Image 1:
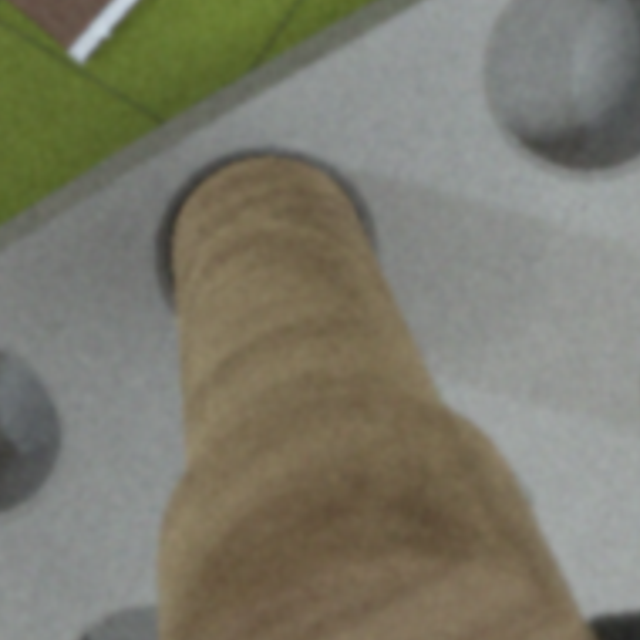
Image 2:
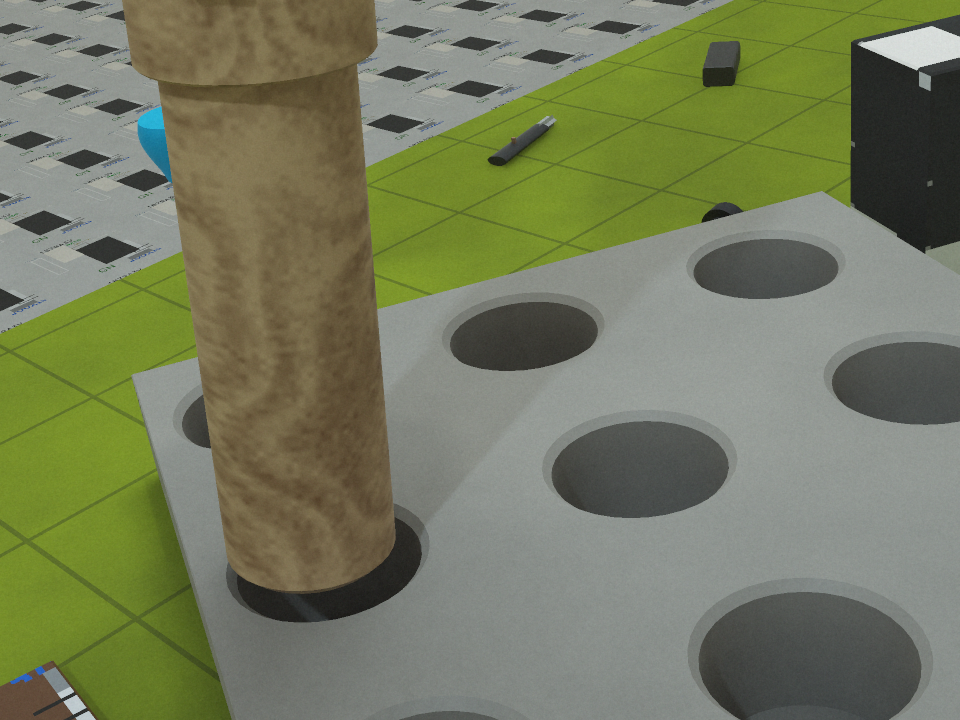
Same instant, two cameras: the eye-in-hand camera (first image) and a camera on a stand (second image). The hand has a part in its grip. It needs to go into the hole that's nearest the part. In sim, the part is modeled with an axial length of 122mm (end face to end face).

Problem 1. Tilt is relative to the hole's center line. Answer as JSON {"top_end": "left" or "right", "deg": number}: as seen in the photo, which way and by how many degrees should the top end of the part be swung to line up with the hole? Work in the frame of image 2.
{"top_end": "left", "deg": 5}
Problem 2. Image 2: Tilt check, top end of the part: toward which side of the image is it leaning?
Right
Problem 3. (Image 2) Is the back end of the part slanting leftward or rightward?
It slants rightward.
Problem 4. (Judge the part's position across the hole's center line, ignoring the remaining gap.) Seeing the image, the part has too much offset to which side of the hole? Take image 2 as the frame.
The left
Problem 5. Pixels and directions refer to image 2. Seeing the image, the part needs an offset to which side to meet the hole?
The right
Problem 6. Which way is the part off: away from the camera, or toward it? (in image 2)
away
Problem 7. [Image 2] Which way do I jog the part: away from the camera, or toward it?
toward
